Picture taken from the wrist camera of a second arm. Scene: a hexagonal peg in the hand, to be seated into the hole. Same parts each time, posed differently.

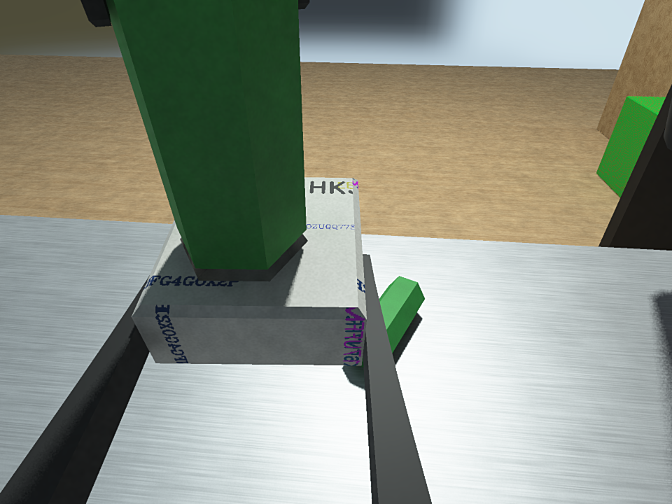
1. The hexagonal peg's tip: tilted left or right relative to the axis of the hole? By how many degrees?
0 degrees
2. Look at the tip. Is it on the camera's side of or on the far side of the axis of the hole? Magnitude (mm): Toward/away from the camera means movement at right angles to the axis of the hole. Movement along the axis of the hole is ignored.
0 mm
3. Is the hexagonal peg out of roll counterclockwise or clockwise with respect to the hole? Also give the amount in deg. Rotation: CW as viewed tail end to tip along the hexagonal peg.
0 degrees
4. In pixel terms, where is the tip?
(241, 228)
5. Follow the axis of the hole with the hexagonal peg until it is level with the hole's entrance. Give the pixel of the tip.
(243, 239)
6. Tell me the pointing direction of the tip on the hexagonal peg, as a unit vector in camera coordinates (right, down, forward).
[-0.02, 0.72, 0.69]

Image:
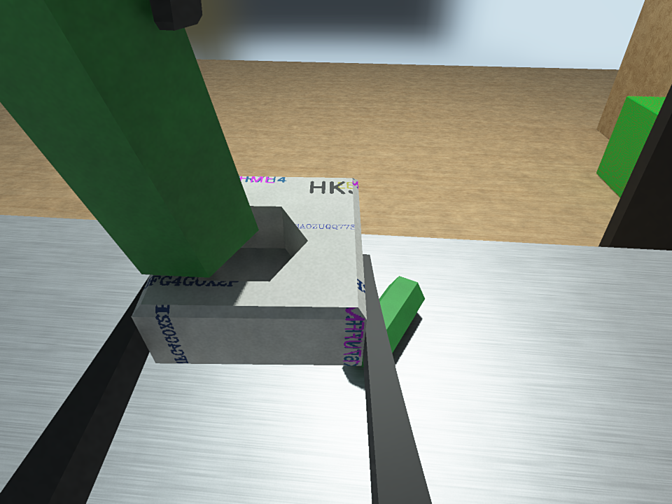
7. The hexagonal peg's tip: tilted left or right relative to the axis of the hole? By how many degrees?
Right, 9 degrees
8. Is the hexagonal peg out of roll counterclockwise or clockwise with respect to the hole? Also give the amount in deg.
Clockwise, 7 degrees
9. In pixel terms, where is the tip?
(194, 228)
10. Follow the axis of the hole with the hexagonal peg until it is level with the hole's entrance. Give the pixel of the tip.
(199, 244)
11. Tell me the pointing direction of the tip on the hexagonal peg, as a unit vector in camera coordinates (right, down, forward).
[0.09, 0.60, 0.79]

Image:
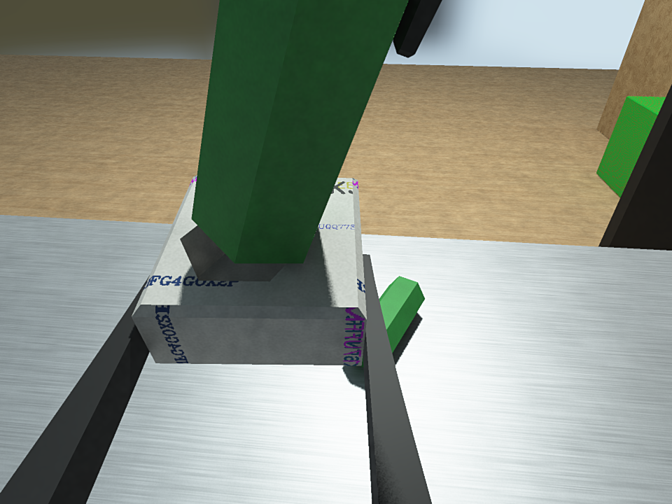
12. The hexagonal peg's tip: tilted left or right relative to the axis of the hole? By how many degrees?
Left, 17 degrees
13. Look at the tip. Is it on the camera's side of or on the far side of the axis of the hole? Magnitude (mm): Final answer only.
0 mm
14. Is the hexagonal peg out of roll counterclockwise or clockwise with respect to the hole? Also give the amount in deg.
Counterclockwise, 18 degrees
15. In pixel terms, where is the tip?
(259, 222)
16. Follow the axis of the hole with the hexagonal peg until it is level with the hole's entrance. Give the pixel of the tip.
(261, 237)
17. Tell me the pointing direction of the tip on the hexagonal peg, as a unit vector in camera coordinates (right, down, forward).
[-0.32, 0.69, 0.65]

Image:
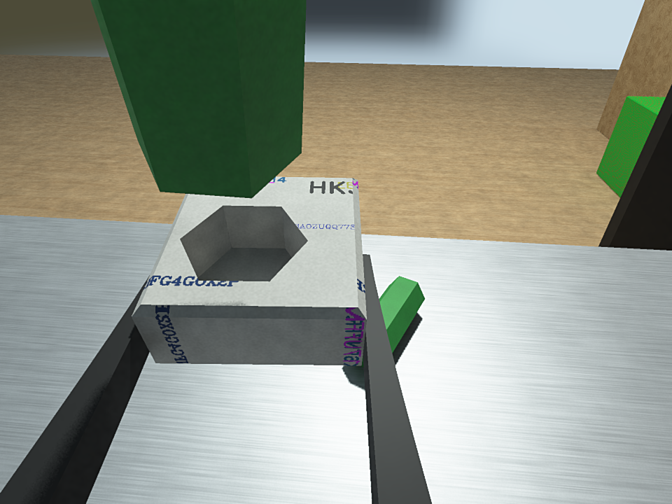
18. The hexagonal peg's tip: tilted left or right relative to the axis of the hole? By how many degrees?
Left, 2 degrees
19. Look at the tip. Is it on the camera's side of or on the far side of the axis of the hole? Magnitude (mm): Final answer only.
Camera's side, 5 mm
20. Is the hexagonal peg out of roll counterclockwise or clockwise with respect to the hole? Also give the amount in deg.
0 degrees
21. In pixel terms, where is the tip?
(220, 146)
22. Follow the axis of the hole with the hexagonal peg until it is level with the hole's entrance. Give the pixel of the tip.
(241, 252)
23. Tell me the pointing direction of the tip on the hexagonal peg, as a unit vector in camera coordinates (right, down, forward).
[-0.09, 0.63, 0.77]

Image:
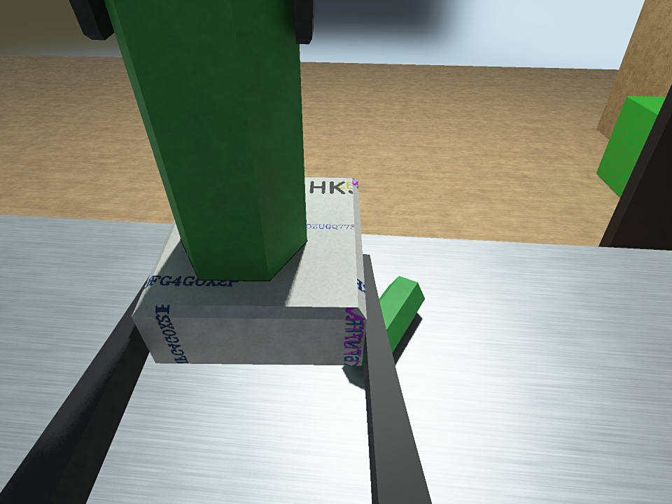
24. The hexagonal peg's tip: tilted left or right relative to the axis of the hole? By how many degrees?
0 degrees
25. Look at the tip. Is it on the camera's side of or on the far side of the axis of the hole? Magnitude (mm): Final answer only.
0 mm
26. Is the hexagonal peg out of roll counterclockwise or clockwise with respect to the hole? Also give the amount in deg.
0 degrees
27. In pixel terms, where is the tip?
(244, 239)
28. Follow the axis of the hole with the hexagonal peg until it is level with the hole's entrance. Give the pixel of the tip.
(244, 239)
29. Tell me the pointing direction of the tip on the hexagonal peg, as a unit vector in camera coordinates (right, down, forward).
[-0.02, 0.72, 0.69]

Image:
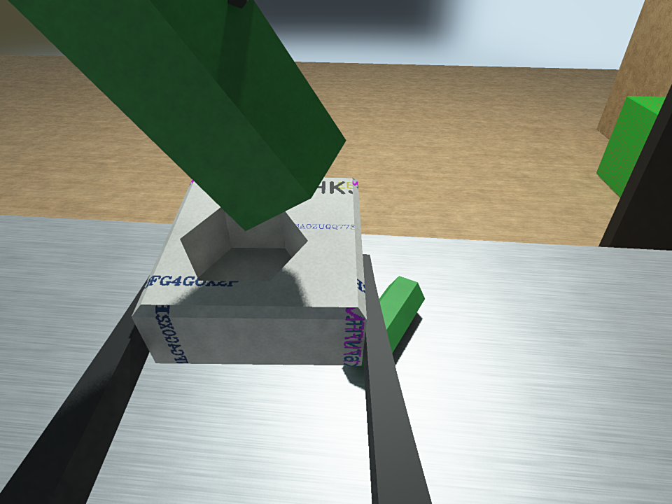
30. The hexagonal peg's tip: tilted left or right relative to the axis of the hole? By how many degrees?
Right, 32 degrees
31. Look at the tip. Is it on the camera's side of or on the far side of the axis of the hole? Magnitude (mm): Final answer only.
Camera's side, 3 mm
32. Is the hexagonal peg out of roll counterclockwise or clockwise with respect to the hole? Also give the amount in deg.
0 degrees
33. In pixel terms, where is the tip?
(283, 174)
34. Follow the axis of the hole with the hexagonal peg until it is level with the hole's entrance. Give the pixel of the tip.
(288, 242)
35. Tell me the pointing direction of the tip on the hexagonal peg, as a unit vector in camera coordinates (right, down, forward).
[0.52, 0.60, 0.60]

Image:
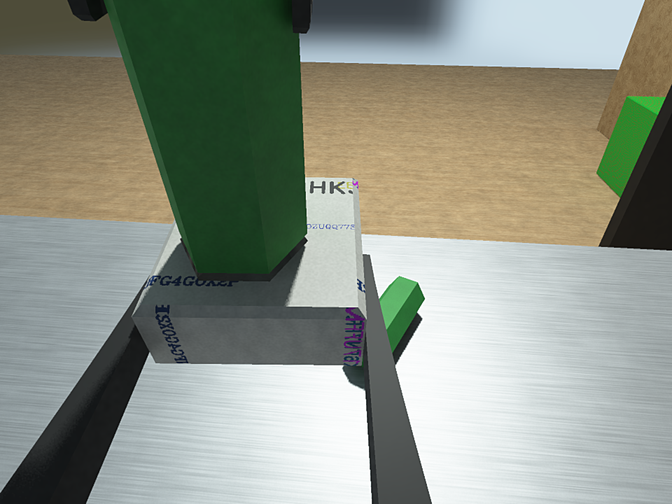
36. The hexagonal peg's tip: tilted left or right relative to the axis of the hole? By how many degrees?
0 degrees
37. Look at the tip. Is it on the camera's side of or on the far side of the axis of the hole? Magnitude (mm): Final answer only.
0 mm
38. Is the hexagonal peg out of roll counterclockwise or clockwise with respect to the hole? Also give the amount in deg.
0 degrees
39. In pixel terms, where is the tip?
(243, 232)
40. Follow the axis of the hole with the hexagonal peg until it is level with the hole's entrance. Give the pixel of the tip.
(244, 239)
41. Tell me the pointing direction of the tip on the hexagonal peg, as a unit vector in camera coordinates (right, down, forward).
[-0.02, 0.72, 0.70]

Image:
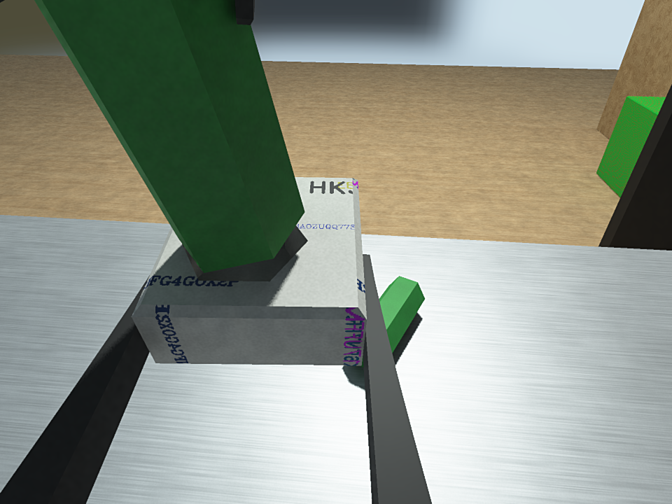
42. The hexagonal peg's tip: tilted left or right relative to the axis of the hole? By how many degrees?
Right, 11 degrees
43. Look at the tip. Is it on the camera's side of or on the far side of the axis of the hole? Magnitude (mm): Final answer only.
0 mm
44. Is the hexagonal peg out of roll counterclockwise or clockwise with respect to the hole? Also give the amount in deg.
Counterclockwise, 7 degrees
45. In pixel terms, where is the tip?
(241, 225)
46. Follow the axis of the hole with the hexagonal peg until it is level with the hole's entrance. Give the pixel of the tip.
(244, 240)
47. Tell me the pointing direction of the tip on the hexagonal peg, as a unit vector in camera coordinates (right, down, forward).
[0.17, 0.69, 0.70]
